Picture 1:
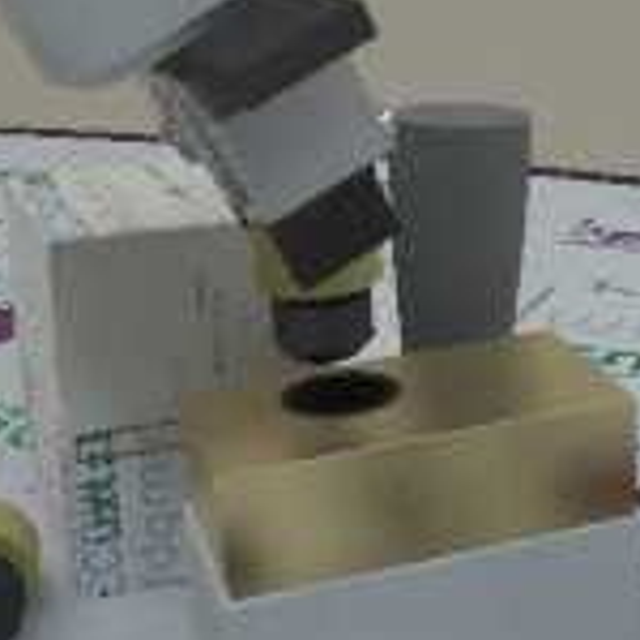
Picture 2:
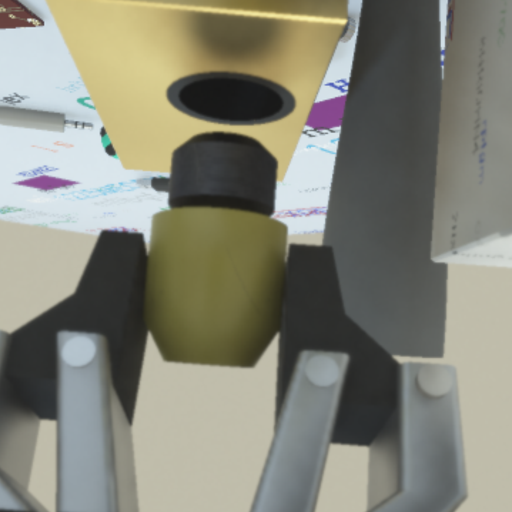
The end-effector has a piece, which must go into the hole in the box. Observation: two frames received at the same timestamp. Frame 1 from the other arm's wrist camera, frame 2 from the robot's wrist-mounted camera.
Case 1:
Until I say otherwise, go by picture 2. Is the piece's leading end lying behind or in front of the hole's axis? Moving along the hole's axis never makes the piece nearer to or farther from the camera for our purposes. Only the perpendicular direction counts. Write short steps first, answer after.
Picture 2: tip at (226, 144), hole at (231, 101)
Picture 1: tip at (326, 351), hole at (340, 393)
Let g be the gap along the axis, d the offset away from picture 2's camera, and s the offset to the right in picture 2
s ≈ -0.2 mm
In picture 2 it looks 7.3 mm out along the axis: 0.92 g + 0.39 d = 7.3
In picture 1 it looks -2.0 mm across the axis (right is positive): 0.98 d - 0.22 s = -2.0
Solving: g = 8.8 mm, d = -2.1 mm
Answer: in front
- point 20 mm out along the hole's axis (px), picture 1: (331, 290)
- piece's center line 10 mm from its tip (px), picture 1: (321, 299)
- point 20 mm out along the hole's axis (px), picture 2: (222, 211)
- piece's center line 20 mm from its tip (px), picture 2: (217, 259)
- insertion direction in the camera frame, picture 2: [0.08, -0.99, 0.11]
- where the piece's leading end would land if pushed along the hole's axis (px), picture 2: (230, 96)
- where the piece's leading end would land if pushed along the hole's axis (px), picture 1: (330, 396)
